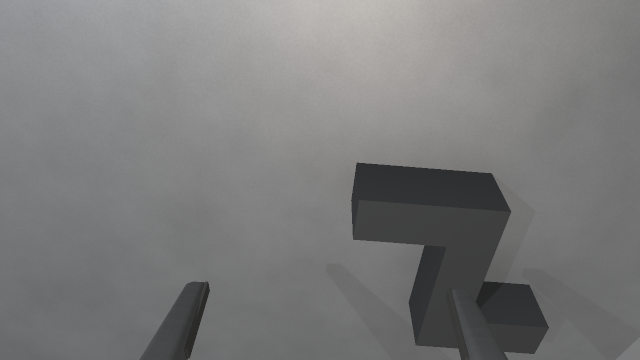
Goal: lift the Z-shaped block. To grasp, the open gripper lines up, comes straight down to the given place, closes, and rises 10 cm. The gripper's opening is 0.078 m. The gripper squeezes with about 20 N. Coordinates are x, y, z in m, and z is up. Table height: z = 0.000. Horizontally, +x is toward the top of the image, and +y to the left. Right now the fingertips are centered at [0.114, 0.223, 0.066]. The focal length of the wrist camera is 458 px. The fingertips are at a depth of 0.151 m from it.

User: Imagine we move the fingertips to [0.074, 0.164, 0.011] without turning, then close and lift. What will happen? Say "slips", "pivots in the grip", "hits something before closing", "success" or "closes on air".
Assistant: success
